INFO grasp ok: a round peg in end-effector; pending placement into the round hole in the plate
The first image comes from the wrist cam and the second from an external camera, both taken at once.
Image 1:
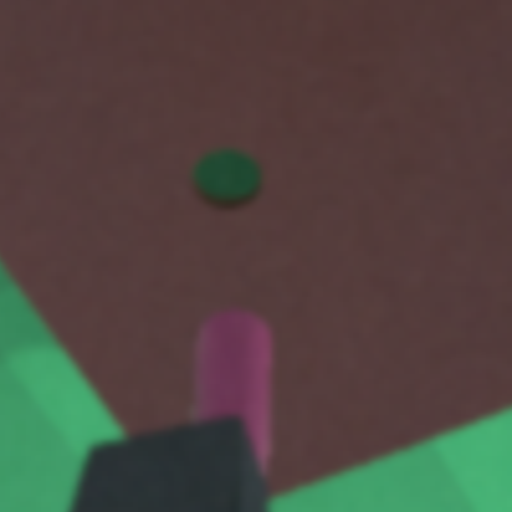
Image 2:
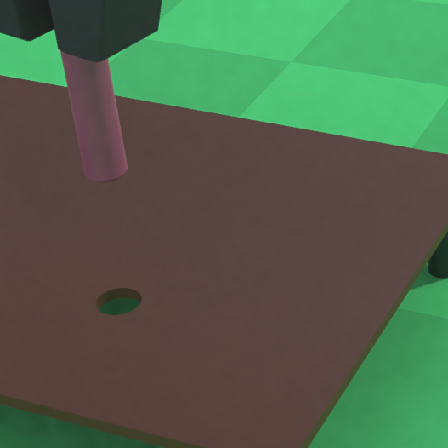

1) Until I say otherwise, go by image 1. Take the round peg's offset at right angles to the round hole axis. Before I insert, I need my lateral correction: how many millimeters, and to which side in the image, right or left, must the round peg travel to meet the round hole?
0.8 mm, left
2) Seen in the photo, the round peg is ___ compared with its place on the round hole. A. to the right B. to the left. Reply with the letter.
A
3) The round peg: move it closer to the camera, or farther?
Closer
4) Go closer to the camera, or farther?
Closer.
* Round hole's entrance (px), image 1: [227, 179]
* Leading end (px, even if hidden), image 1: [235, 333]
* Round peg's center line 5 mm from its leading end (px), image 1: [232, 374]
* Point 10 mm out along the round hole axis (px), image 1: [226, 246]
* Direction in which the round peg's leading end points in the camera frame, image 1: [0.05, -0.51, 0.86]
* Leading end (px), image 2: [106, 173]
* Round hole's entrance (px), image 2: [118, 301]
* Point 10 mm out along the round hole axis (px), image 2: [109, 241]
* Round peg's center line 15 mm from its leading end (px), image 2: [87, 72]
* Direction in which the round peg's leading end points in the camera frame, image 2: [0.05, 0.84, 0.54]
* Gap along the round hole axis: 20.6 mm
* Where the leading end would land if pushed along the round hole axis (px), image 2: [126, 301]
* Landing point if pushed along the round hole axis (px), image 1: [235, 186]
